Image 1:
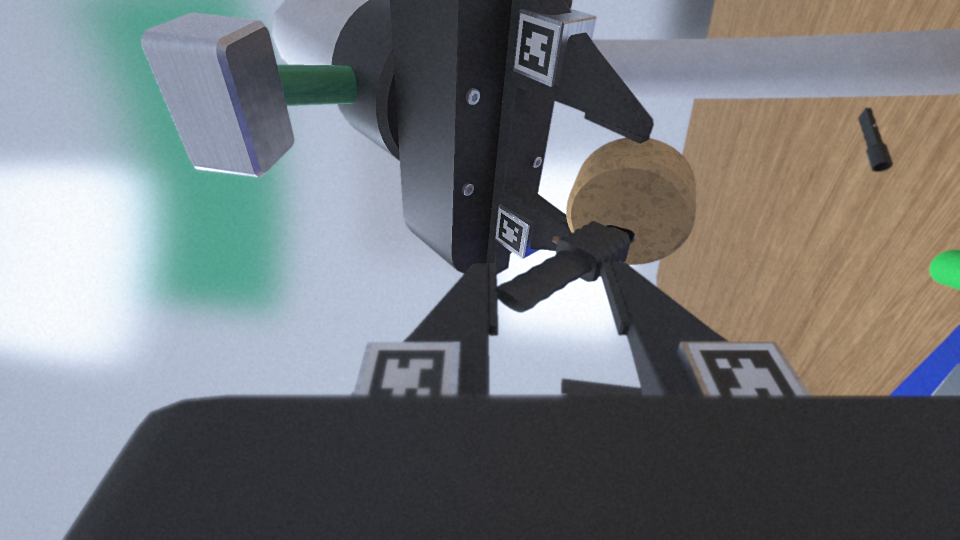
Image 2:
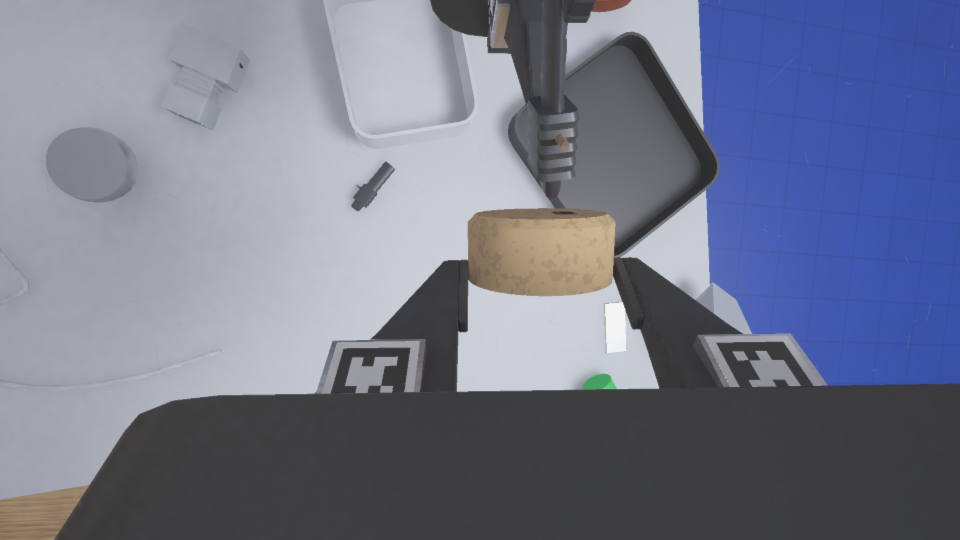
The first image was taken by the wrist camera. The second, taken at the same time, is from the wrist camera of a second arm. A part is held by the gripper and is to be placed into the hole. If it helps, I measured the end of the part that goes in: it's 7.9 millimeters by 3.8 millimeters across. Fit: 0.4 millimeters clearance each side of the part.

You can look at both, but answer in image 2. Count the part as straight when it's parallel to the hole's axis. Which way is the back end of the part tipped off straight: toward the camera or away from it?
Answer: The back end is tipped toward the camera.
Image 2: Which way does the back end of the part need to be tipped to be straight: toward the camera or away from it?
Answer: The back end needs to be tipped away from the camera.
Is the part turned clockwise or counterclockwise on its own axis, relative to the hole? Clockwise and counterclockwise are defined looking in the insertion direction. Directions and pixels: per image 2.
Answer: Counterclockwise
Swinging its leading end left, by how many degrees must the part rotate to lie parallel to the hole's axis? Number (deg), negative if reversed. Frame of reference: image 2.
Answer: -1
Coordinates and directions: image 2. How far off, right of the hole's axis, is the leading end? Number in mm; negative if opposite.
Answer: -3.5
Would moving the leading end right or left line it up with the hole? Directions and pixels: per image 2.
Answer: Right
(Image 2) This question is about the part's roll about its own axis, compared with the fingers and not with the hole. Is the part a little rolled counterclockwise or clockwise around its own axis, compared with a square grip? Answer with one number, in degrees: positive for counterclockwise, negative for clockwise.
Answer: -3
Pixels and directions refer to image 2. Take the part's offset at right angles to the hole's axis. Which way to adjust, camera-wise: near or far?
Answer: Far.
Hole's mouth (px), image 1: [618, 234]
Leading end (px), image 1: [619, 234]
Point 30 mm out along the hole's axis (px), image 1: [602, 302]
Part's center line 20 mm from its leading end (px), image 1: [576, 260]
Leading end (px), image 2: [549, 191]
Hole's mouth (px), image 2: [564, 212]
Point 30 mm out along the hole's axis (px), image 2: [567, 79]
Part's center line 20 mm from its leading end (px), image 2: [552, 107]
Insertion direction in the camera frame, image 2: [0.01, 0.98, 0.21]
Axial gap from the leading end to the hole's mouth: 5.1 mm
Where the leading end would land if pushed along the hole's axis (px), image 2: [549, 213]
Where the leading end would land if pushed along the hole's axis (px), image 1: [621, 224]
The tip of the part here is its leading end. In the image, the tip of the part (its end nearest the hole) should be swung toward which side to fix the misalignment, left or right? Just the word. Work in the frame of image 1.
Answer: left
